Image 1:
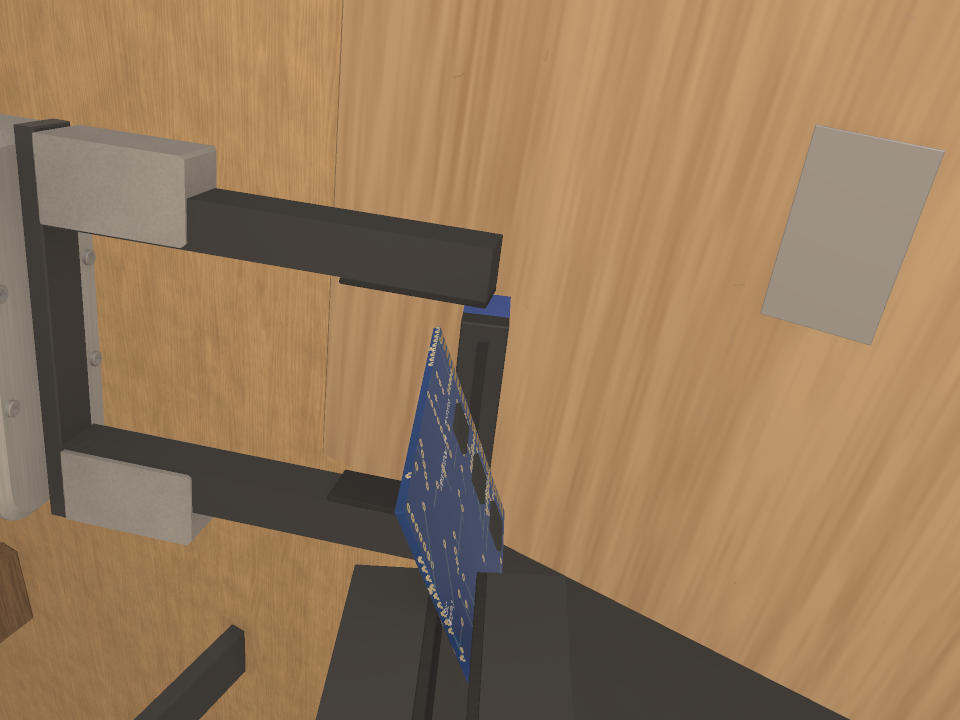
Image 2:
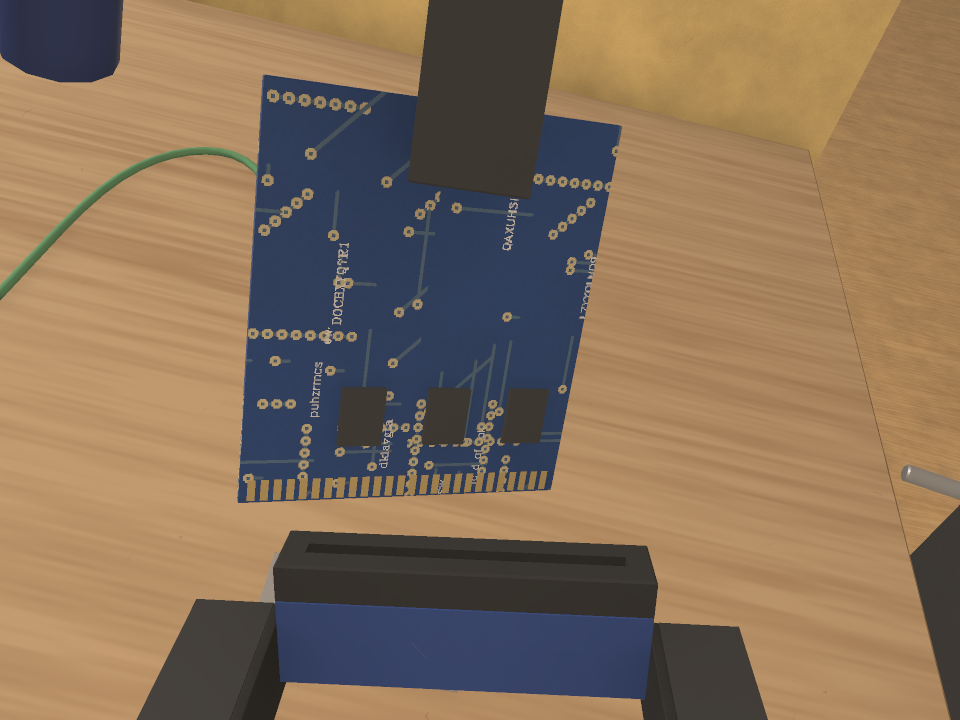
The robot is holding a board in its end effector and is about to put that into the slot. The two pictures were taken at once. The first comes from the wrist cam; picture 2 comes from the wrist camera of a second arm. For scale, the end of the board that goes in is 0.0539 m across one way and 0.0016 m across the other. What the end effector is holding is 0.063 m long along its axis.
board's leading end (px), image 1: [471, 424]
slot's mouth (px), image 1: [471, 441]
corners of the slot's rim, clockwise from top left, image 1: [477, 340], [488, 342], [465, 532], [454, 531]
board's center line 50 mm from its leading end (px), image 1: [455, 576]
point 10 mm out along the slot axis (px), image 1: [468, 461]
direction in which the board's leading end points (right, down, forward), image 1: [0.05, -0.49, 0.87]
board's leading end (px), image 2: [404, 494]
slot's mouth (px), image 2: [466, 554]
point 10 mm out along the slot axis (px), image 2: [467, 503]
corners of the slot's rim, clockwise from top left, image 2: [308, 543], [625, 557], [627, 566], [305, 552]
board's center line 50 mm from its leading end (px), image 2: [444, 195]
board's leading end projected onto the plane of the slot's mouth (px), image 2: [404, 553]
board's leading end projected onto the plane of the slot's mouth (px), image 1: [474, 404]
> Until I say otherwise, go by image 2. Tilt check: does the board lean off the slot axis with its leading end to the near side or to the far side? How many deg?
0 degrees
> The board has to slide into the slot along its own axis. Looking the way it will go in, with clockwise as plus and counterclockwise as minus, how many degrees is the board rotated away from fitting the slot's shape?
-22°
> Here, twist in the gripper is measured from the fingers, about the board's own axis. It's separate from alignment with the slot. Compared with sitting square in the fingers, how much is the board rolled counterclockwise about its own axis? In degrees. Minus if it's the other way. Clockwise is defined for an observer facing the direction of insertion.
18
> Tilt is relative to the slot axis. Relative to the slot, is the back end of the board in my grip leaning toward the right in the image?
Yes
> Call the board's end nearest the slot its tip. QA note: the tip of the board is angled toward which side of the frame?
Left
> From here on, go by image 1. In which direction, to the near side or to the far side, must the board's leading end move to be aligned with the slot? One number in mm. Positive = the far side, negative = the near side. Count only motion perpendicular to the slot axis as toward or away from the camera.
10.6
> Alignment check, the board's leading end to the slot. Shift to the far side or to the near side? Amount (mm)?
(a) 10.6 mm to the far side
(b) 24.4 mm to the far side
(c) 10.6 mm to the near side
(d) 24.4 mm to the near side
a
